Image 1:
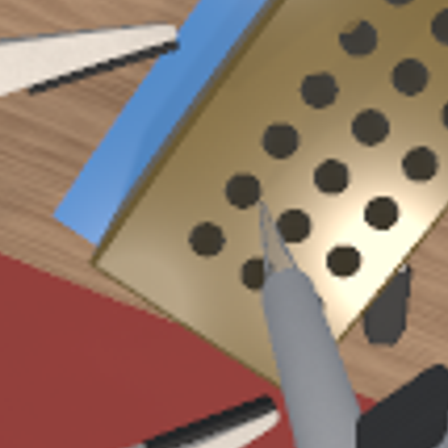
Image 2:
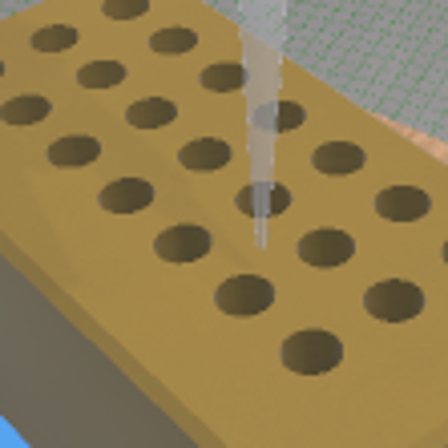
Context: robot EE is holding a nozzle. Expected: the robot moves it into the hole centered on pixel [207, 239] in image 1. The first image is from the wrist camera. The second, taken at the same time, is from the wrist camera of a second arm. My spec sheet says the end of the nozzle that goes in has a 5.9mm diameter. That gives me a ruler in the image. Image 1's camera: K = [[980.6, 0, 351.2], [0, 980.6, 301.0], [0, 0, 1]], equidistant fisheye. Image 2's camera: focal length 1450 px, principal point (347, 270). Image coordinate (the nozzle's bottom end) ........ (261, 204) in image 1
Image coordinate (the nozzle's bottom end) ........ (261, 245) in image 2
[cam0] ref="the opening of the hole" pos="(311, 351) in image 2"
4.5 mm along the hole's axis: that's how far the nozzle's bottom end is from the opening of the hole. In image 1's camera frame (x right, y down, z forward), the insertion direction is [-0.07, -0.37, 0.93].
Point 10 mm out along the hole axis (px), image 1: (203, 257)
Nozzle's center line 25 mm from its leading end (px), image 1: (276, 254)
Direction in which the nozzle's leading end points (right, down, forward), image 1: [-0.18, -0.41, 0.89]
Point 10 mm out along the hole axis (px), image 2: (306, 283)
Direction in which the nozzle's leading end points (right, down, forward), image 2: [-0.04, 0.80, 0.60]
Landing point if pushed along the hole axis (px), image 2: (264, 275)
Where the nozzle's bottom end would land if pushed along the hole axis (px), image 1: (261, 197)

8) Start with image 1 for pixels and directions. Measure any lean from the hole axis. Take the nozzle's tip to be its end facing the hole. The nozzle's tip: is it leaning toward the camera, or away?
toward

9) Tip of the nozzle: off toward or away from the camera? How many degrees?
Toward, 2°

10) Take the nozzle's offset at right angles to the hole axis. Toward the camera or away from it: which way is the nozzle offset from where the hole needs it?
Toward

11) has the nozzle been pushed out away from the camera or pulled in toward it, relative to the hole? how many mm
pulled in toward the camera, 10 mm

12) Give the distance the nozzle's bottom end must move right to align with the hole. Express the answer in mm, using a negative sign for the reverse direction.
-9

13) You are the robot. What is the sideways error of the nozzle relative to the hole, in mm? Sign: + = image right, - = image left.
+9 mm

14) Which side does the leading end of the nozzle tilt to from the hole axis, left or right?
Left

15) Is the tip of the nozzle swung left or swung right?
It's swung left.
